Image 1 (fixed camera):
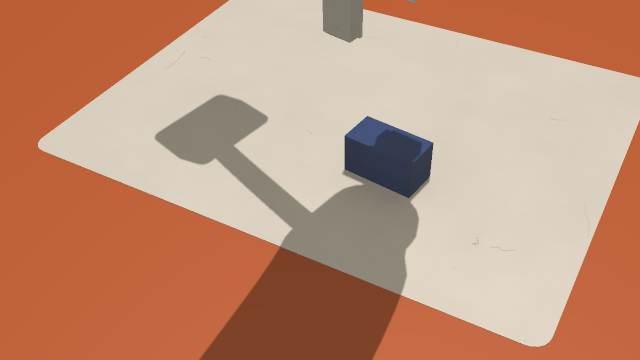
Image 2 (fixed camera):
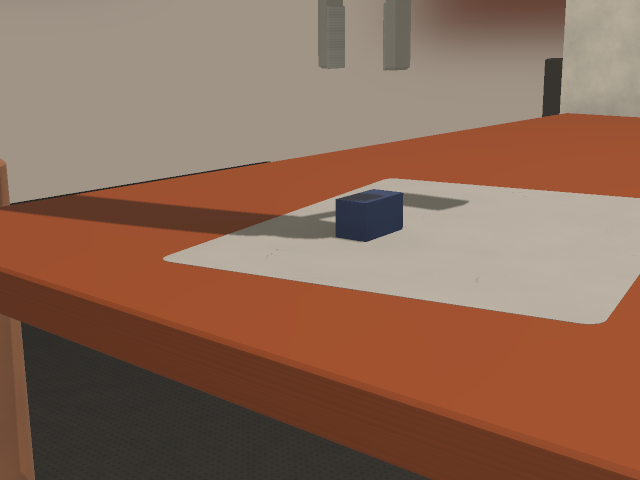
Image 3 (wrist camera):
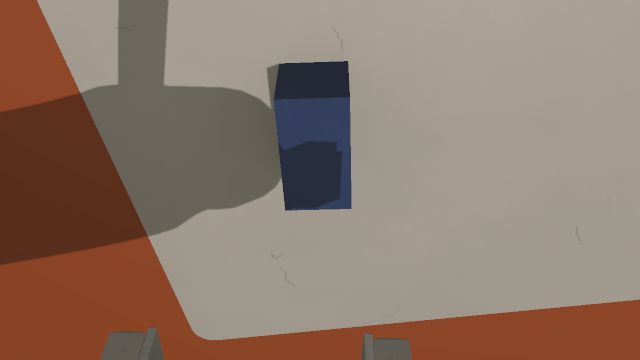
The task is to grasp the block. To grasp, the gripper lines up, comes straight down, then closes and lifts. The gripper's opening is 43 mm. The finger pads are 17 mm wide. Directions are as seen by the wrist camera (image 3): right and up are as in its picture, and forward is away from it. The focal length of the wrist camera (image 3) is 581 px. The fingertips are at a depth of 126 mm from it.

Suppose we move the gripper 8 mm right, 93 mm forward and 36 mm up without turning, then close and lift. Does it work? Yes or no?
Yes

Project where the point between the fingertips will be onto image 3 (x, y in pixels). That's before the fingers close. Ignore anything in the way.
(307, 183)
